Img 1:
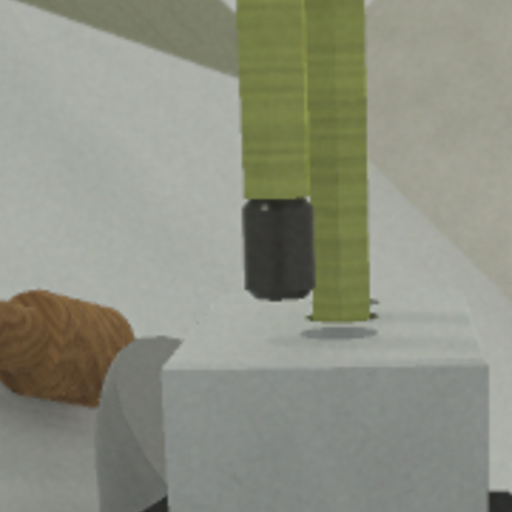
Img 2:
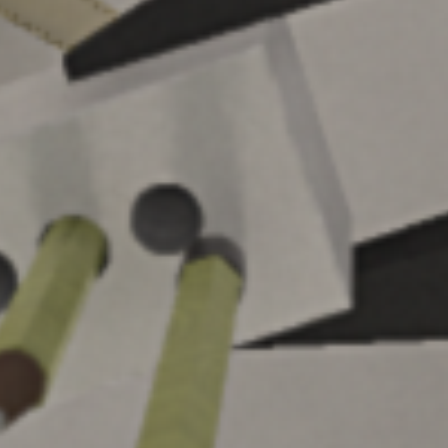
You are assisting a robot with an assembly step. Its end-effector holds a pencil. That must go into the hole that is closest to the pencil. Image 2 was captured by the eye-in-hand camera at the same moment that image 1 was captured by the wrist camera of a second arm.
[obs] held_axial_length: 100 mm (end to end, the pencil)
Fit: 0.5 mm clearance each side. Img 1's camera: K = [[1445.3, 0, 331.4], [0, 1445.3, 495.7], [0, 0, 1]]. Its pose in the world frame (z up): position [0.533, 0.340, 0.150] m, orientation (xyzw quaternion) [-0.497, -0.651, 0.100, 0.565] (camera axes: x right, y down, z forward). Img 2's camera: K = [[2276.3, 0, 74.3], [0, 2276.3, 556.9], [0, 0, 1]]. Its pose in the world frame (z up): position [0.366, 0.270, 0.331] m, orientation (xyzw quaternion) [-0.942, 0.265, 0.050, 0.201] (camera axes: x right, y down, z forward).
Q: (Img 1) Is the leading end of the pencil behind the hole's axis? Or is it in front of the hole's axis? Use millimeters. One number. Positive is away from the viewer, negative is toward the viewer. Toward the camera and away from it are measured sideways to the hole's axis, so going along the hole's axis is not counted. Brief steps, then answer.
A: Img 1: leading end at (280, 297), hole at (338, 333)
Img 2: leading end at (214, 265), hole at (166, 219)
Let g be the gap along the axis, d the offset away from img 1's camera, and s the offset to the right in img 1
s ≈ -5.9 mm
In img 1 it looks 3.8 mm out along the axis: 0.99 g + 0.16 d = 3.8
In img 2 it looks 6.6 mm across the axis (right is positive): -0.76 d - 0.65 s = 6.6
Solving: g = 4.4 mm, d = -3.6 mm
=> -3.6

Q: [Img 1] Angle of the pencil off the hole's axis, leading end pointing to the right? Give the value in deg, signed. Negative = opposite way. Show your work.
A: Leading end at (280, 297)
20 mm back along its center line: (273, 92)
If it were straight, that would be at (273, 92)
The difference has a component of 0.0 px to the right
At about 10.23 px/mm, that's 0.0 / 10.23 = 0.0 mm
Its rear end leans asin(0.0 / 20) = 0° that way
=> 0
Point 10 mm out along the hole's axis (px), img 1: (336, 236)
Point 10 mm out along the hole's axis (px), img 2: (159, 240)
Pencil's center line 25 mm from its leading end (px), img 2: (201, 325)
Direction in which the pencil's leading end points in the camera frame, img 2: [0.11, -0.36, 0.93]
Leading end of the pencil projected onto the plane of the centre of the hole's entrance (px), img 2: (216, 255)
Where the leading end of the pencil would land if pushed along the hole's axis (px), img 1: (282, 340)
